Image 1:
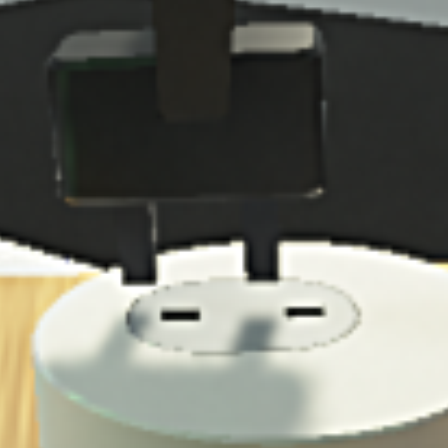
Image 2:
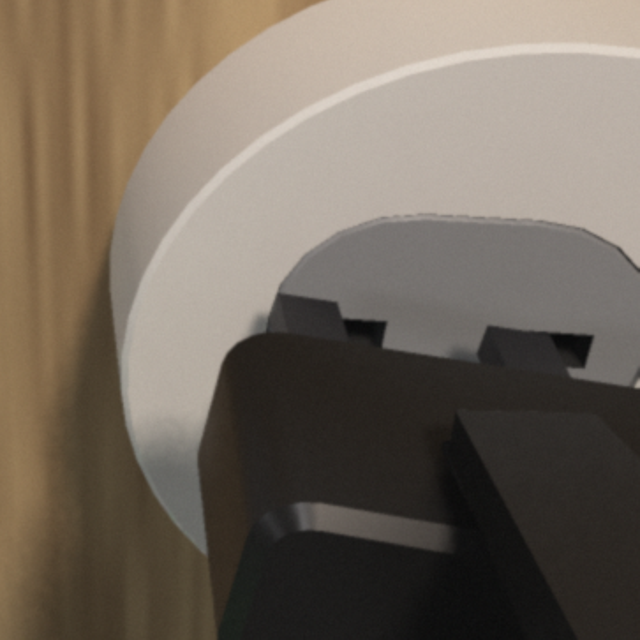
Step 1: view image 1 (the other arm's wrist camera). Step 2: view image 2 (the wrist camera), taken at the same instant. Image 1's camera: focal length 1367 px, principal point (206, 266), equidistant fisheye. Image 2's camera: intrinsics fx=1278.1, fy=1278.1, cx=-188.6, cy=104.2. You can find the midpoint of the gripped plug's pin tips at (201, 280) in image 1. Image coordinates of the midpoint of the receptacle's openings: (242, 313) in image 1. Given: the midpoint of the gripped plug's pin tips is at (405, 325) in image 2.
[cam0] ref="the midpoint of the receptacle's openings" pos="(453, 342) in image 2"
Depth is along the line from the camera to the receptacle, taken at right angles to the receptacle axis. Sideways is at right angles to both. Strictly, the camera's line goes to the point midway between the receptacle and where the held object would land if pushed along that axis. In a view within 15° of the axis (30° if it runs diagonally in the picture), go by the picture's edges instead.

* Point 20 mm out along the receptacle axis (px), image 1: (241, 204)
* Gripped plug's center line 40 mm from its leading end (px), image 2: (511, 616)
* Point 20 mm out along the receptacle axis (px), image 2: (513, 459)
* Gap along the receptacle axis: 4.4 mm
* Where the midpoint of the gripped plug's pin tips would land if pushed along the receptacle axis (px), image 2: (395, 302)
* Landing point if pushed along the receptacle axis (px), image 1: (202, 303)
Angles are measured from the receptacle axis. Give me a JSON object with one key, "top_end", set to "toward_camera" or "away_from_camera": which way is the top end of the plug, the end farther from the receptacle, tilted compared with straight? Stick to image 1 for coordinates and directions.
{"top_end": "toward_camera"}
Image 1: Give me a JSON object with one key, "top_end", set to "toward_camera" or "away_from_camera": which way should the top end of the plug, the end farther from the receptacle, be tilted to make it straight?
{"top_end": "away_from_camera"}
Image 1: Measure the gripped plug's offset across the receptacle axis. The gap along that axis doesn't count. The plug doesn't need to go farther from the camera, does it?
No, it doesn't.
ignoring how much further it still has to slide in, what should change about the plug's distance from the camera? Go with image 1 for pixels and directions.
make it closer
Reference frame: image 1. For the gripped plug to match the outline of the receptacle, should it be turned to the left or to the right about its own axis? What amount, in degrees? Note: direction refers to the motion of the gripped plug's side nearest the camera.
Right, 5°
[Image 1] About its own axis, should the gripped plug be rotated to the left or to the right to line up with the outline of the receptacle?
Right
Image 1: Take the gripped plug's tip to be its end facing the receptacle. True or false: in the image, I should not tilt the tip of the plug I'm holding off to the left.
False
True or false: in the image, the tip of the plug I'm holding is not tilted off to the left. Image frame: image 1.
True
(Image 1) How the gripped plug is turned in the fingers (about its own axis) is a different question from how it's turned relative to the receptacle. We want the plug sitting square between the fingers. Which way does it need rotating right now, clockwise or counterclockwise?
It needs rotating counterclockwise, by 8°.
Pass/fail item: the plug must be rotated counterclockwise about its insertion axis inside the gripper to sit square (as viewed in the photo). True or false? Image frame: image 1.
True
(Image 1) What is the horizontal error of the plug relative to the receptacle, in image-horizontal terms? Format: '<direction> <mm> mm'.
left 7.1 mm
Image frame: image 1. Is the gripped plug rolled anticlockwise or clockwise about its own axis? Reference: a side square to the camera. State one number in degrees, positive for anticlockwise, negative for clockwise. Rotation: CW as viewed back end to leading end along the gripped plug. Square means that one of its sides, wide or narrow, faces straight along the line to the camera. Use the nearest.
-6
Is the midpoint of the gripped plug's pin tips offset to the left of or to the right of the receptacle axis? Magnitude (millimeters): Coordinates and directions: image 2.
Left, 3.7 mm
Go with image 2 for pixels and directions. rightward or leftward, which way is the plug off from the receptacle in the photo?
leftward
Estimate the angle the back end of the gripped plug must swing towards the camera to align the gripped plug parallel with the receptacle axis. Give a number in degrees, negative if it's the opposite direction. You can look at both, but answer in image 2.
1
